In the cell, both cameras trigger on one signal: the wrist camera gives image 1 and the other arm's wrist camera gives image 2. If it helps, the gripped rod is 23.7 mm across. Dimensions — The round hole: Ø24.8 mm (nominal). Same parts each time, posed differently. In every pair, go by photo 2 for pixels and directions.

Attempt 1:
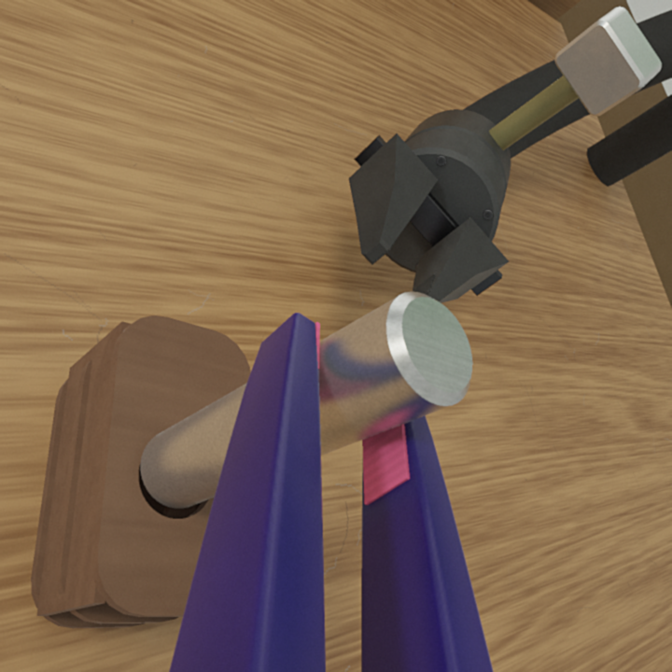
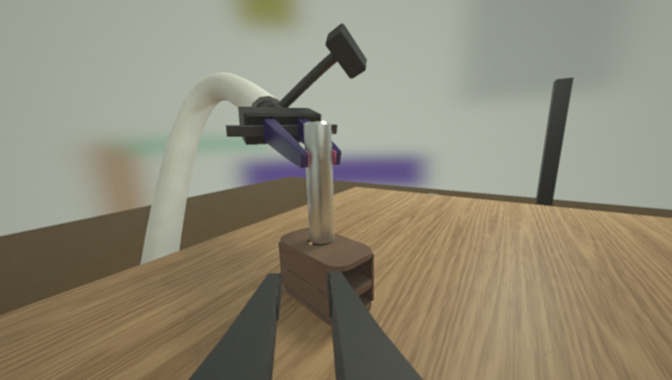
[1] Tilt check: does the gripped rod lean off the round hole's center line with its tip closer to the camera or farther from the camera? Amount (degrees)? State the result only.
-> 0°
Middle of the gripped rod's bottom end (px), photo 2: (322,240)
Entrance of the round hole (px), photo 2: (319,240)
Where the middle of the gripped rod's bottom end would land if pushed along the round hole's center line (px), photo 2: (322,240)
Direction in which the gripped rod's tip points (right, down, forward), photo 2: [0.03, 0.97, 0.22]

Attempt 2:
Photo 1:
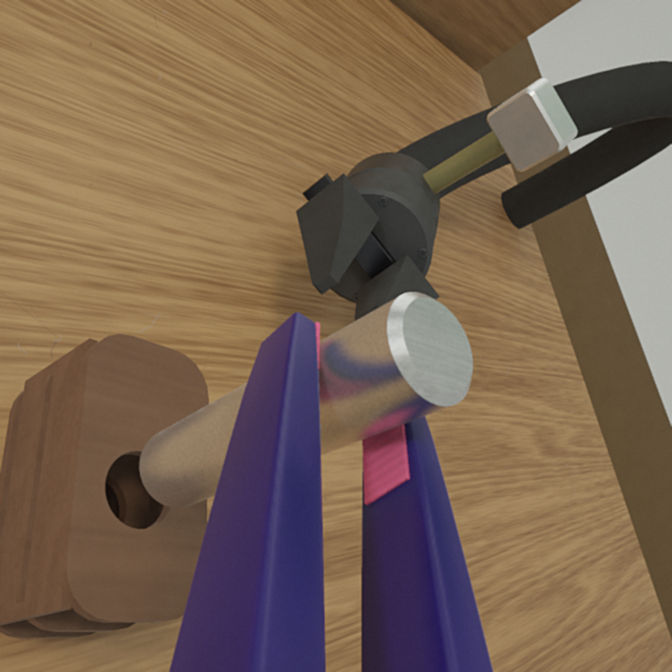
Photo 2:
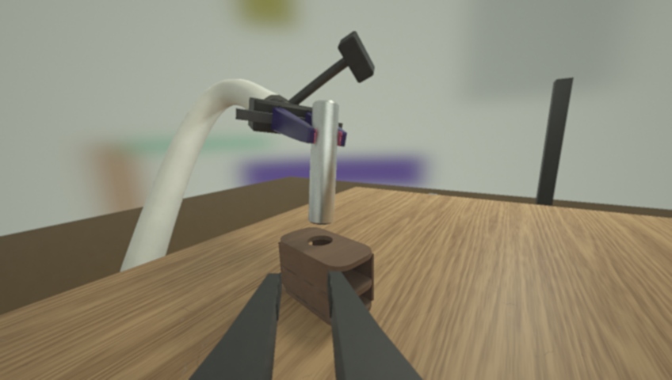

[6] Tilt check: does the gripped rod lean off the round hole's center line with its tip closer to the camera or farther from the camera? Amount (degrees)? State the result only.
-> 7° closer
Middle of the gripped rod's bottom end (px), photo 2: (320,222)
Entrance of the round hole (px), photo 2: (319,240)
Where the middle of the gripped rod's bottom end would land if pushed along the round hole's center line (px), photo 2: (321,240)
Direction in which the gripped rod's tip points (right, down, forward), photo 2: [-0.05, 0.99, 0.10]
